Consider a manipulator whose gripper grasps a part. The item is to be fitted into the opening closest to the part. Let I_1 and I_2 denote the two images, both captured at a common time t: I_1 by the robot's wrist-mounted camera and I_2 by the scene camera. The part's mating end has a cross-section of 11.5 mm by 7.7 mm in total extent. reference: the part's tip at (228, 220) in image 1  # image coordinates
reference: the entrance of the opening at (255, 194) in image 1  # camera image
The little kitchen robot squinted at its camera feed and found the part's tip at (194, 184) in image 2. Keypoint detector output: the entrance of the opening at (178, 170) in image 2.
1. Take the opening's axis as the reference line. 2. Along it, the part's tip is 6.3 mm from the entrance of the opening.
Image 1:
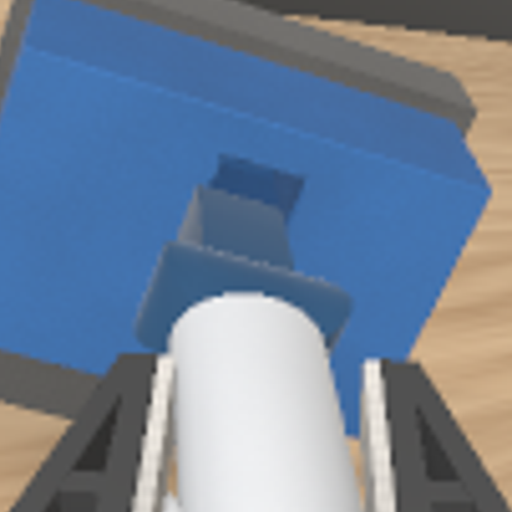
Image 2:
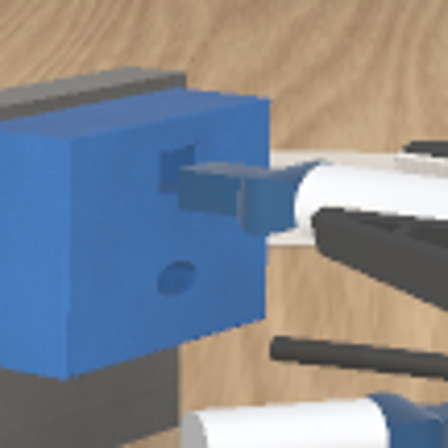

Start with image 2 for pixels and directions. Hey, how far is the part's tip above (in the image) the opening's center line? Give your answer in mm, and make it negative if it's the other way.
-2.2

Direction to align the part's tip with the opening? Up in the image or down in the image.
Up

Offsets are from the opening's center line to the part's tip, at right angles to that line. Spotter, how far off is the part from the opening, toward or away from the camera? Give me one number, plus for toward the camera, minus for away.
+3.3 mm

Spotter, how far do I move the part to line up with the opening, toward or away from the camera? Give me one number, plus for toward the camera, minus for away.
-3.3 mm

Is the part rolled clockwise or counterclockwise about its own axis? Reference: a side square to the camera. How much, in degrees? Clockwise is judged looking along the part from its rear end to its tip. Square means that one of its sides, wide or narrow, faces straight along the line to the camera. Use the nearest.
Unclear from this view: probably between 3° clockwise and 26° counterclockwise. I'd look again from closer, or from another side.

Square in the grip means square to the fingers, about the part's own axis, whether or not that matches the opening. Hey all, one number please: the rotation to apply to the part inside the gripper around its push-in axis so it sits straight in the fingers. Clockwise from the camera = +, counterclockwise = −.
-20°

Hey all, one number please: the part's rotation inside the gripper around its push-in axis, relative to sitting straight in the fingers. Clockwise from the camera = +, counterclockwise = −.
20°

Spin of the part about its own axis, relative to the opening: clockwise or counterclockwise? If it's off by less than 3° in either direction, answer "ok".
ok

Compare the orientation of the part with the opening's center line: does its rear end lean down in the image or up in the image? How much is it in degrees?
0°
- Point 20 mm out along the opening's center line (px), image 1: (270, 274)
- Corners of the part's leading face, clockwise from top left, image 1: (198, 184), (278, 207), (258, 254), (179, 232)
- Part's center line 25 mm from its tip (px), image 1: (245, 331)
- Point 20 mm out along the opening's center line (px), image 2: (265, 182)
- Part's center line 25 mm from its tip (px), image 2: (304, 199)
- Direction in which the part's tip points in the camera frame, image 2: [-0.76, -0.16, 0.63]
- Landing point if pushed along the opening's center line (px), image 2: (167, 180)
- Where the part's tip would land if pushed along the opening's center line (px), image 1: (225, 196)

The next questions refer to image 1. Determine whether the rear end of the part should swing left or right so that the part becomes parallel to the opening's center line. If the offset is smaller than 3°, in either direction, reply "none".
none

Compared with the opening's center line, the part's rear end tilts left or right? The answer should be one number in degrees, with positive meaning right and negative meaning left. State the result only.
0
